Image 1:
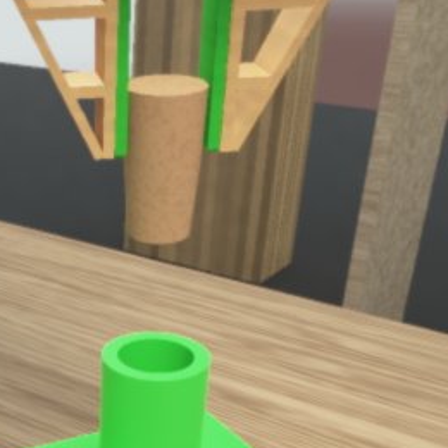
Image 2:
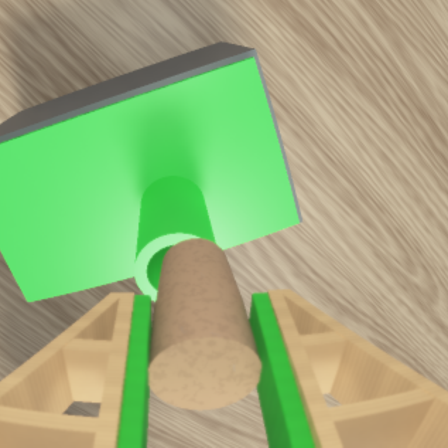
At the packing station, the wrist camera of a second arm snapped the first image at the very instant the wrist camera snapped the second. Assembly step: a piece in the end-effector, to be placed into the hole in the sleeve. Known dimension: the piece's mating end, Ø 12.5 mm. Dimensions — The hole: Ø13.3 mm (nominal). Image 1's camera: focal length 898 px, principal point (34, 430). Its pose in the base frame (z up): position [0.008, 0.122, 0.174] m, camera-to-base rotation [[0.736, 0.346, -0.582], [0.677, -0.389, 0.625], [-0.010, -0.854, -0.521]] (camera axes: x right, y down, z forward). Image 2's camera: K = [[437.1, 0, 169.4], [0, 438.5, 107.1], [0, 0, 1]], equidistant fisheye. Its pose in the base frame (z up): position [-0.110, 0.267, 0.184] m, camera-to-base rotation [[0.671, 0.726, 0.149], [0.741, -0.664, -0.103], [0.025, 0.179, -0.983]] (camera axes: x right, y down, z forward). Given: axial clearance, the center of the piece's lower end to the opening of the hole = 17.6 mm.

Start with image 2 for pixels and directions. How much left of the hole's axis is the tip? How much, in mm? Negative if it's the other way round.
-3.2

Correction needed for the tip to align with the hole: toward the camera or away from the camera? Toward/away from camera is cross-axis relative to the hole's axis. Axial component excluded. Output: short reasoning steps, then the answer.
Image 2: tip at (194, 265), hole at (178, 271)
Image 1: tip at (158, 231), hole at (155, 355)
Let g be the gap along the axis, d the offset away from image 2's camera, and s the offset to the right in image 2
s ≈ 3.2 mm
In image 2 it looks -0.7 mm out along the axis: 0.53 g + 0.85 d - 0.03 s = -0.7
In image 1 it looks 21.2 mm out along the axis: 0.9 g - 0.42 d + 0.15 s = 21.2
Solving: g = 17.6 mm, d = -11.7 mm
So: Away

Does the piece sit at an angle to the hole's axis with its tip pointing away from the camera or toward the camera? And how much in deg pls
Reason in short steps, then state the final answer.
If it were straight, the piece would be seen about 31° from end-on
It's seen about 34° from end-on
Its tail end leans 34 - 31 = 3° away from the camera, so its tip points toward the camera
So: Toward, 3°

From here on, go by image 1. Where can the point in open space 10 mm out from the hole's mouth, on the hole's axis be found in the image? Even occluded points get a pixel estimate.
(159, 301)

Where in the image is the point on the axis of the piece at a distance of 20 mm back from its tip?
(164, 112)

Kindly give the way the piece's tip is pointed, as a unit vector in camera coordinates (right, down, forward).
[0.03, 0.83, 0.56]

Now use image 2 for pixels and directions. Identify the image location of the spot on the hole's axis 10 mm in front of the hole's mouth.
(180, 298)

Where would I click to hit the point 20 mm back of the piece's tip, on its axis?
(202, 352)

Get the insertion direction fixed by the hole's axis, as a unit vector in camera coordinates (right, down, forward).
[-0.02, -0.18, 0.98]

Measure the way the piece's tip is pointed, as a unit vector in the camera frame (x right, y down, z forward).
[0.00, -0.23, 0.97]

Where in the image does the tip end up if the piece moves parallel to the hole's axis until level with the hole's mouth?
(188, 220)

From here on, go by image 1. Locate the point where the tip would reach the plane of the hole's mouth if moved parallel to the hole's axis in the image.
(152, 325)

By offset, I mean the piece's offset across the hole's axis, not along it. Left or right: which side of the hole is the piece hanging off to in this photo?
left

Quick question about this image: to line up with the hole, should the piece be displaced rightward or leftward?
It should be displaced rightward.
